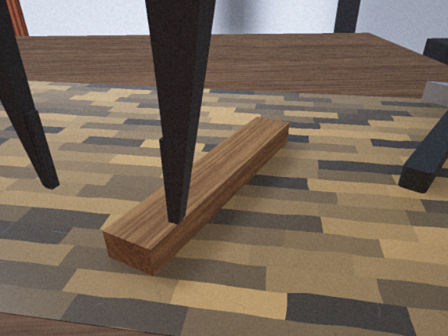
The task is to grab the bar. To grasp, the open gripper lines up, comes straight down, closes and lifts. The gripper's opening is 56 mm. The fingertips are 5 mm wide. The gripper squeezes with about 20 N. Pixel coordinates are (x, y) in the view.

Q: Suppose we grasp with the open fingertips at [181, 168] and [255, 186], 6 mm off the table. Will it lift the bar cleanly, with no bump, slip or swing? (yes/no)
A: yes
